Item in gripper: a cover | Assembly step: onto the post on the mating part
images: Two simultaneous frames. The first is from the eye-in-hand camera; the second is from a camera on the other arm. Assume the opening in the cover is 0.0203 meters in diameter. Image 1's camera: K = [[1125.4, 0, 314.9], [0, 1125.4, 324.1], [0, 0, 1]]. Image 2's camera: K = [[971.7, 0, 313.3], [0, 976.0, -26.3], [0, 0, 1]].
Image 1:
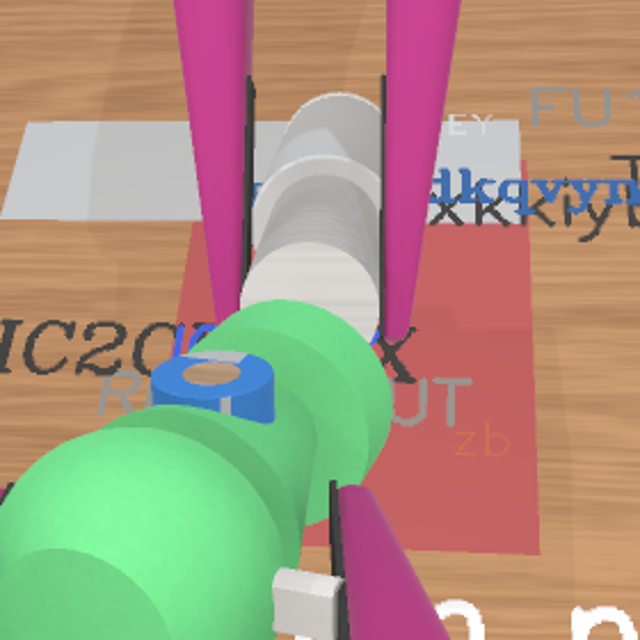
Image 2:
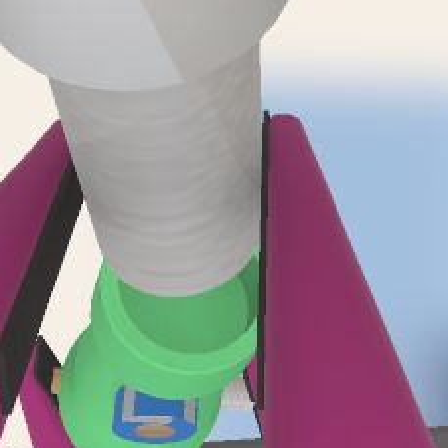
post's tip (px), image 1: x=309, y=309
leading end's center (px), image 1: x=294, y=396
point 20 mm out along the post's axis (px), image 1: x=299, y=362
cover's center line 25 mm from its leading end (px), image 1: x=212, y=489
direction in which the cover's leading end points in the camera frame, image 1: [0.32, -0.33, 0.89]
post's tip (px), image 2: x=180, y=216
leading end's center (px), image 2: x=192, y=280
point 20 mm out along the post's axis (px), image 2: x=192, y=290
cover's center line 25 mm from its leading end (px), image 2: x=160, y=348
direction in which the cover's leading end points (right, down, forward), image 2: [0.29, -0.65, -0.70]
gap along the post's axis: 23.6 mm
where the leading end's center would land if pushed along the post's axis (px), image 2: x=178, y=193
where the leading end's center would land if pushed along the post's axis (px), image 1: x=306, y=329
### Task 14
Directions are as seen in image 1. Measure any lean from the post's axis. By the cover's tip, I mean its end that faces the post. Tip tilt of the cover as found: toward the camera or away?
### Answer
As found, the tip is tilted 3° toward the camera.
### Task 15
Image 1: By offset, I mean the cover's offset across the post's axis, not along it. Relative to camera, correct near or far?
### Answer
Near
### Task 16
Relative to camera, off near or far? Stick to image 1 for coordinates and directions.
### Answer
Far
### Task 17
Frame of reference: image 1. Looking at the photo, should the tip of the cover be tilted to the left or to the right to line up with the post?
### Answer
To the left.
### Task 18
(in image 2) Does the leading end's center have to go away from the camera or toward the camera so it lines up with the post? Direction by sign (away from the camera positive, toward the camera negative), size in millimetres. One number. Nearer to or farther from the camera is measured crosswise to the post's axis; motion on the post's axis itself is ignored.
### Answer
-3.1
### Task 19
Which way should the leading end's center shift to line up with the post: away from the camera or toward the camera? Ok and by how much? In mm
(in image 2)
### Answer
3.1 mm toward
